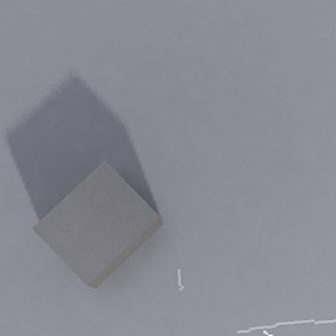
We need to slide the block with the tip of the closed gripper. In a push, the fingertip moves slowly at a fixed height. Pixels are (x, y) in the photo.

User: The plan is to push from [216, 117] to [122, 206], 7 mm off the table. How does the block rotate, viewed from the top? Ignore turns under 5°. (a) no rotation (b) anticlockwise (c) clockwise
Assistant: a
